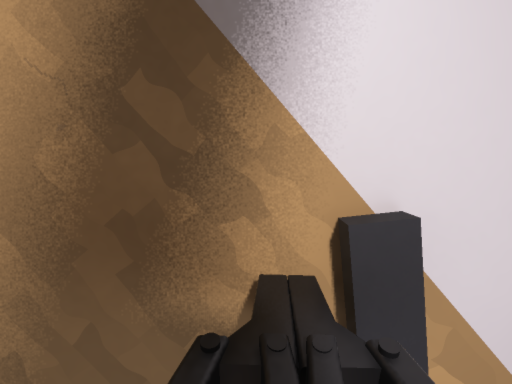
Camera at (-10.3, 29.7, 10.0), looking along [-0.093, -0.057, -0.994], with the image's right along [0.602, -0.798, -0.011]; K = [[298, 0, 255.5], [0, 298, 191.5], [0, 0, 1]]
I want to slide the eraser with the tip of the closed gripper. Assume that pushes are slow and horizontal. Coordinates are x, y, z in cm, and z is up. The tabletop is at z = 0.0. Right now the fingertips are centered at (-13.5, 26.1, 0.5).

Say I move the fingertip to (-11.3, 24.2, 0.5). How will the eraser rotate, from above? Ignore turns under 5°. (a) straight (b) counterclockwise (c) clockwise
c

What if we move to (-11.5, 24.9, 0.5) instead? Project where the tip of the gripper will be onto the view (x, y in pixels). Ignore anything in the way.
(351, 274)

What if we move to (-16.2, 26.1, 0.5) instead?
(239, 356)
